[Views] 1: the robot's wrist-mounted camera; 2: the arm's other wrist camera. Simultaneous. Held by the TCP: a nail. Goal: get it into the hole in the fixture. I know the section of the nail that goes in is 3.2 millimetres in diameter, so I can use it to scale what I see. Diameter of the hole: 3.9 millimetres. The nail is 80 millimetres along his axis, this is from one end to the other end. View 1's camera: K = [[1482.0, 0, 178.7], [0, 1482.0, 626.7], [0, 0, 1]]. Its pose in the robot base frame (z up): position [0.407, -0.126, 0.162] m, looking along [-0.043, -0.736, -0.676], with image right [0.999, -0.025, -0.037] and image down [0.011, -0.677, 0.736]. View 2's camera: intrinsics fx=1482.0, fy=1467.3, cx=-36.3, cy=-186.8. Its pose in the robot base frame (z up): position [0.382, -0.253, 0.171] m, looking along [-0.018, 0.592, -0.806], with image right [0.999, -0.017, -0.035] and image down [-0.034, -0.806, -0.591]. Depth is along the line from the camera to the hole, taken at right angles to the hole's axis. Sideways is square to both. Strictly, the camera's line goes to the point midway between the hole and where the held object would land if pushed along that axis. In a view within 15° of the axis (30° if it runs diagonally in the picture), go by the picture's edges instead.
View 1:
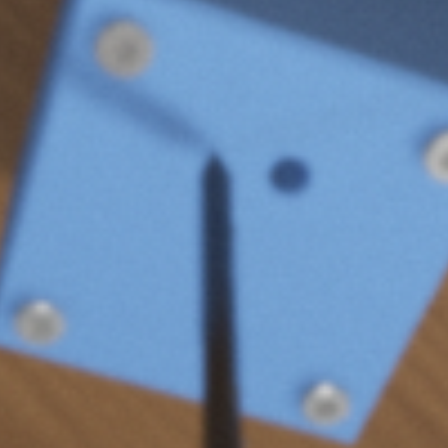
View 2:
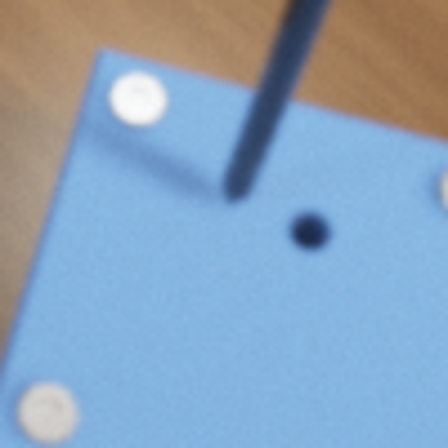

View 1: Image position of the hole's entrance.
[288, 177]

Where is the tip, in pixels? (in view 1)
[214, 152]

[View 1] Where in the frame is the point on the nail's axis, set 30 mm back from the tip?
[219, 343]

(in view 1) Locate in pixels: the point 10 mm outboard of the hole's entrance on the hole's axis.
[290, 235]

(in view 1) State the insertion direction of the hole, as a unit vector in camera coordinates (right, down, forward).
[0.04, -0.74, 0.68]

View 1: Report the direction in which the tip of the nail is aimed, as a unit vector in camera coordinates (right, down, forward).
[0.00, -0.74, 0.68]

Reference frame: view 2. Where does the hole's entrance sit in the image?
[309, 229]

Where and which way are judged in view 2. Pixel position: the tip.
[230, 203]

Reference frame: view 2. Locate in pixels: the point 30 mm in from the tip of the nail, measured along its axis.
[284, 63]

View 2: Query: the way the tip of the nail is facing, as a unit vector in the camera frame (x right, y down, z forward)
[0.00, 0.59, 0.81]

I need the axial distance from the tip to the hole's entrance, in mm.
0.2 mm

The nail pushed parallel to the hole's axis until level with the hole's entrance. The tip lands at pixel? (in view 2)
[230, 204]

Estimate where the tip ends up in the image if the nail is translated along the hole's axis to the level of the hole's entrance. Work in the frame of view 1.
[214, 151]

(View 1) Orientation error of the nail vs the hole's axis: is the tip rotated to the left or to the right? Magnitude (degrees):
left, 2°

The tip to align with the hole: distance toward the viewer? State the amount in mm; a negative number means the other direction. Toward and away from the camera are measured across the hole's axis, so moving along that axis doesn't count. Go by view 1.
-2.8

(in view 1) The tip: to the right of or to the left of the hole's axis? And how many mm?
left, 7.1 mm

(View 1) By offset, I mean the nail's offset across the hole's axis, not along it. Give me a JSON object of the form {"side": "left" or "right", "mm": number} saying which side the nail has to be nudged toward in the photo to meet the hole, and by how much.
{"side": "right", "mm": 7.1}

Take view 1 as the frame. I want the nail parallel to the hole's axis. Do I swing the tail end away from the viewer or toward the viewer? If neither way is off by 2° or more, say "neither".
neither
